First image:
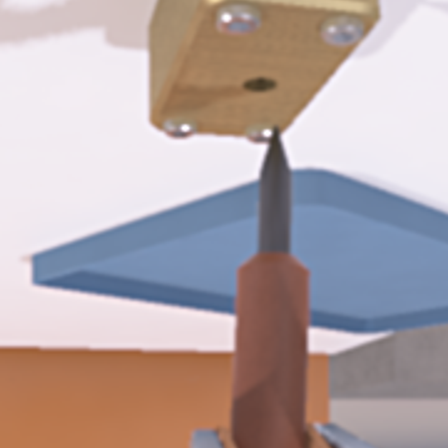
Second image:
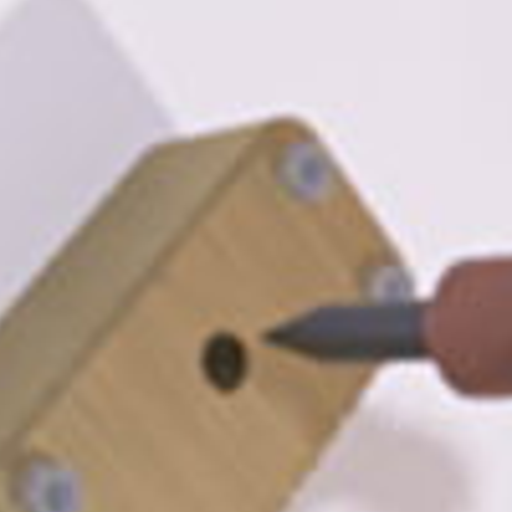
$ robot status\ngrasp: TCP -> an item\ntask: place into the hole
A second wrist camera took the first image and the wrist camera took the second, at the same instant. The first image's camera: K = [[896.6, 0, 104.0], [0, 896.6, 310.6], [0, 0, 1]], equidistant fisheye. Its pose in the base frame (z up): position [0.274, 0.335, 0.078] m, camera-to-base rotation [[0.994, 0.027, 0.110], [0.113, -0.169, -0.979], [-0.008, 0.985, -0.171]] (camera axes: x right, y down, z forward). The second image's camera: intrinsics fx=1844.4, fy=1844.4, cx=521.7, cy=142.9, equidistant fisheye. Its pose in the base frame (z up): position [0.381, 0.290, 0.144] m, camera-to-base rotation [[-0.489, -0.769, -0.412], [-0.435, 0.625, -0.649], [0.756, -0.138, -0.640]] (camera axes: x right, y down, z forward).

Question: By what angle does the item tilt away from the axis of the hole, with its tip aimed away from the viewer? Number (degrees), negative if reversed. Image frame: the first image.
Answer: 1
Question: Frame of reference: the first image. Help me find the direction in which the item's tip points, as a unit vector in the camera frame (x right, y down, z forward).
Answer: [0.07, -0.98, 0.17]
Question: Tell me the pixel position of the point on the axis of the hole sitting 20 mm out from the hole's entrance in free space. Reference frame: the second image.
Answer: (385, 348)
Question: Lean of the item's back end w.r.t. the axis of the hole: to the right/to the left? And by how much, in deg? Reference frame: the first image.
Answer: left, 3 degrees
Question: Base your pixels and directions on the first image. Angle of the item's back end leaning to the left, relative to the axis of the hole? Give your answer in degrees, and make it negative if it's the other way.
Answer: 3
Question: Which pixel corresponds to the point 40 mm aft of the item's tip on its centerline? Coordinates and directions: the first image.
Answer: (269, 381)
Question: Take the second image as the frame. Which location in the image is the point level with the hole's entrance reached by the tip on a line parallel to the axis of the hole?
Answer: (211, 342)
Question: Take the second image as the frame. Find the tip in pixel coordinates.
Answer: (262, 337)
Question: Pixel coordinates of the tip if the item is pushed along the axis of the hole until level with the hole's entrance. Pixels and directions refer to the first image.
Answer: (273, 86)
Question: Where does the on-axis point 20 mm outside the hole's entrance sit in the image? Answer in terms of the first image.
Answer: (265, 205)
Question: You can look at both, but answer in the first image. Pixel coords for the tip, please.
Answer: (276, 126)
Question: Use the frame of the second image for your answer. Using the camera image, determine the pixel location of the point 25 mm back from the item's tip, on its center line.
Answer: (491, 327)
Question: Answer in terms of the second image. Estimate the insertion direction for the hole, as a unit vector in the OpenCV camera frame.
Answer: [-0.76, 0.14, 0.64]
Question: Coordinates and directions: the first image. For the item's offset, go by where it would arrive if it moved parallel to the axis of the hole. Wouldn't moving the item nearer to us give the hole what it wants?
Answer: Yes
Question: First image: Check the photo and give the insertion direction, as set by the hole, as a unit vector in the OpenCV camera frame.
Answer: [0.01, -0.99, 0.17]
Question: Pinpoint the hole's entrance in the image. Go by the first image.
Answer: (260, 84)
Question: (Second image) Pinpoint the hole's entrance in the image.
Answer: (225, 361)
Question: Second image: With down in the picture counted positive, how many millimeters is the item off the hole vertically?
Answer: -2 mm
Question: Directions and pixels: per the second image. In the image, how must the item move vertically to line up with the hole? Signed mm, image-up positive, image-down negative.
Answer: -2 mm
